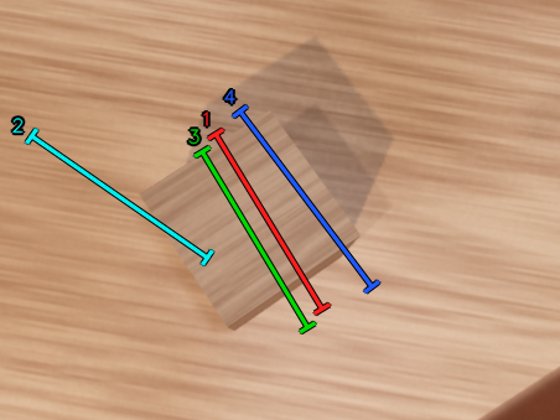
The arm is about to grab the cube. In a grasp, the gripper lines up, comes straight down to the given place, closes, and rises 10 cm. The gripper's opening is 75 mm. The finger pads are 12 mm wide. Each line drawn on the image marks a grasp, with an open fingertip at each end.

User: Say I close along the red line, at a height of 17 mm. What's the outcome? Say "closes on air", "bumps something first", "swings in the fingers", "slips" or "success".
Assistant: success
